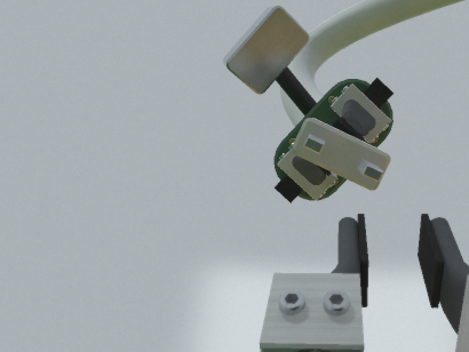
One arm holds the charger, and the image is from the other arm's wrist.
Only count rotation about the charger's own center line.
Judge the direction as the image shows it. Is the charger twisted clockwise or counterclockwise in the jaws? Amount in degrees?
17.5° counterclockwise
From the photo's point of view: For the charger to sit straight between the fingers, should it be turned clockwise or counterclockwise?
Clockwise
